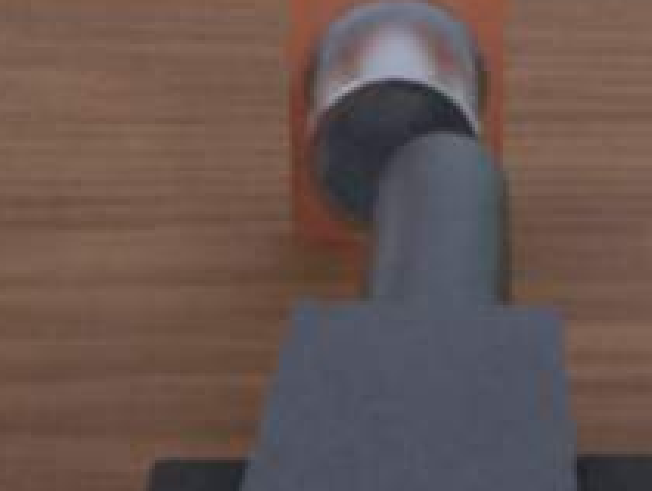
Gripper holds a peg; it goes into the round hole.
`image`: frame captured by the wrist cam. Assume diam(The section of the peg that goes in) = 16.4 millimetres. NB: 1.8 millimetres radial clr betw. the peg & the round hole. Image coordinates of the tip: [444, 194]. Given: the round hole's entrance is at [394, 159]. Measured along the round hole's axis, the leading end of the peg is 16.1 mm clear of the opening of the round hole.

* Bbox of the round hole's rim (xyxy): [321, 91, 467, 226]
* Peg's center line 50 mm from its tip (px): [427, 410]
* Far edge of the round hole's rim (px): [395, 227]
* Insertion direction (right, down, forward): [-0.02, -0.24, 0.97]
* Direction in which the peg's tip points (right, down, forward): [0.03, -0.19, 0.98]
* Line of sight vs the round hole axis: 24 deg
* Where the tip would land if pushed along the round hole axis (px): [441, 141]
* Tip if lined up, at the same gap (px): [393, 214]

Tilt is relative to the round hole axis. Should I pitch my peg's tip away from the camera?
No.

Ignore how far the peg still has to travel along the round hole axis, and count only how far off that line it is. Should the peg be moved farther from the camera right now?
Yes

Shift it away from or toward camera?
Away
